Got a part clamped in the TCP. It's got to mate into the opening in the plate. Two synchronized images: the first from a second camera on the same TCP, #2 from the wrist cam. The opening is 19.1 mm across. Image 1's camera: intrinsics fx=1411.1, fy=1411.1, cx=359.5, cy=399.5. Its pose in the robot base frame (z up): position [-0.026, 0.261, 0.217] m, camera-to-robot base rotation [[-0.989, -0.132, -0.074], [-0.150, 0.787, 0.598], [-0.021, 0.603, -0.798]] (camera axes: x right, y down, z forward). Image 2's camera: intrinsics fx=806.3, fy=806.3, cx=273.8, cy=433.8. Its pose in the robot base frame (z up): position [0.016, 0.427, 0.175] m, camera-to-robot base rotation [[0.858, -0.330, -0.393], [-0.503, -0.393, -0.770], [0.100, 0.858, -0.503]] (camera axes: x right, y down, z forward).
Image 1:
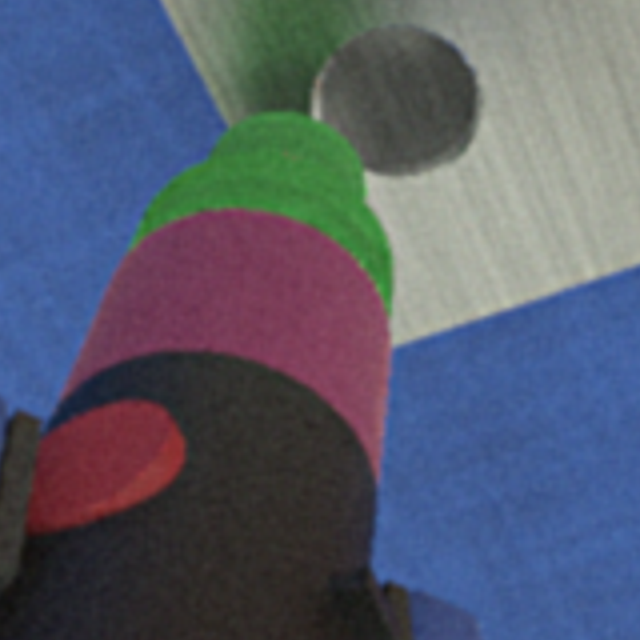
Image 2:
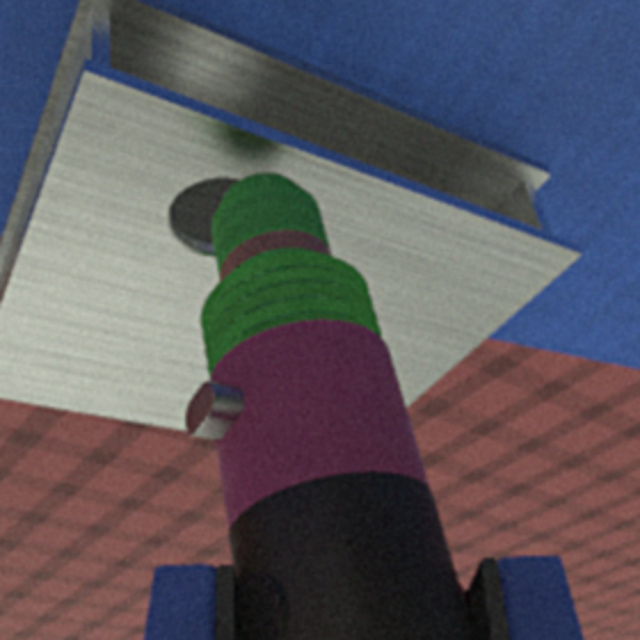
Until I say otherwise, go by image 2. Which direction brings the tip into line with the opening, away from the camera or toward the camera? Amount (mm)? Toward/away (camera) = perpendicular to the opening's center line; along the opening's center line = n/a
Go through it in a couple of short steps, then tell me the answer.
Image 2: tip at [261, 203], opening at [220, 219]
Image 1: tip at [290, 169], opening at [398, 106]
Let g be the gap along the axis, d the offset away from image 2's camera, and s the offset to the right in image 2
s ≈ 7.5 mm
In image 2 it looks -2.0 mm out along the axis: 0.7 g + 0.71 d - 0.02 s = -2.0
In image 1 it looks 7.0 mm out along the axis: 0.43 g - 0.72 d - 0.55 s = 7.0
Solving: g = 8.1 mm, d = -10.6 mm
So: Away, 10.6 mm
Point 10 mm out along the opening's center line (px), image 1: [398, 145]
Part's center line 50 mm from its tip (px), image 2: [317, 459]
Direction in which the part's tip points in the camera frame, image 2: [-0.16, -0.85, 0.50]
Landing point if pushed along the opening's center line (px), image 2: [257, 170]
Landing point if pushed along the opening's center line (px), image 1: [294, 137]
